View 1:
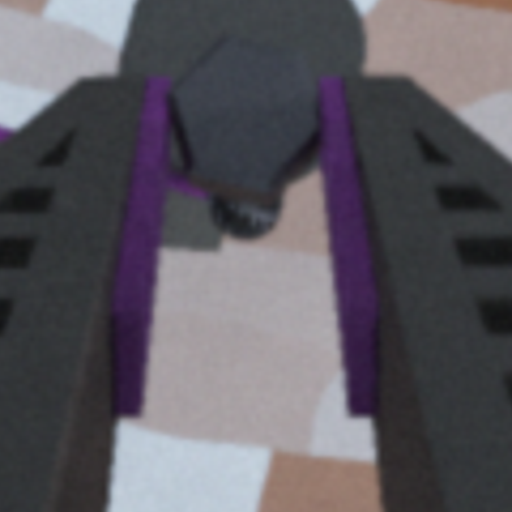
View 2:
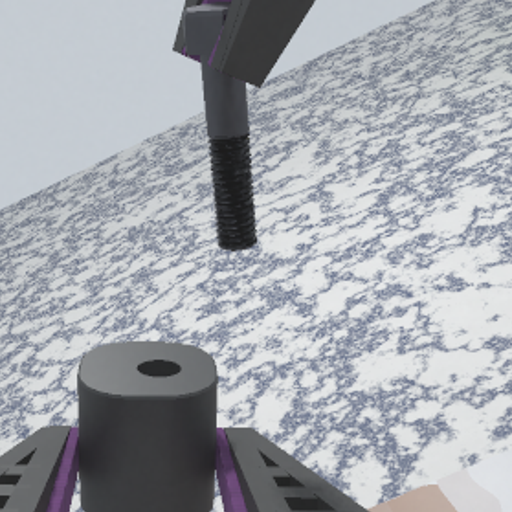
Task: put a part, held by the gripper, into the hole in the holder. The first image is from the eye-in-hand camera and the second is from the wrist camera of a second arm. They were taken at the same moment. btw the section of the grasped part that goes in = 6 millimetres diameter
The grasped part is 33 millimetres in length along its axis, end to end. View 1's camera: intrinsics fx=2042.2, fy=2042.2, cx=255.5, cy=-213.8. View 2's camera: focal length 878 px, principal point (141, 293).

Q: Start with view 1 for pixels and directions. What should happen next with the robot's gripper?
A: Swing the part's rear end 4 degrees to the right and 8 degrees toward the bottom of the picture, pivoting on its tip. Shift the part 11.6 mm toward the top of the picture. Then slide it straight in.
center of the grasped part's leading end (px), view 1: (246, 204)
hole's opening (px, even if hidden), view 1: (231, 78)
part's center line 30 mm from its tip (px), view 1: (246, 121)
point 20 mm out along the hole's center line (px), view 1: (247, 55)
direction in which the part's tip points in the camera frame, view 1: [0.00, 0.37, 0.93]
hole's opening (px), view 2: (159, 368)
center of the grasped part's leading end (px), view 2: (237, 243)
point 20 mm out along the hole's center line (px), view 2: (160, 237)
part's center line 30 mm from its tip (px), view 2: (220, 31)
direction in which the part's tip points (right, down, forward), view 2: [0.12, 0.91, 0.40]
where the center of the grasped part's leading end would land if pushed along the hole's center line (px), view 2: (232, 361)
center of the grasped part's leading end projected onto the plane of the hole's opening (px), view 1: (231, 211)

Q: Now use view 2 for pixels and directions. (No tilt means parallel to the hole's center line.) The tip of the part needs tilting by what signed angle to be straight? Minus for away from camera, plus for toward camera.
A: +6°

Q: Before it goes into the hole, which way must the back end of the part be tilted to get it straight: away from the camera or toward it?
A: The back end must be tilted 6° away from the camera.
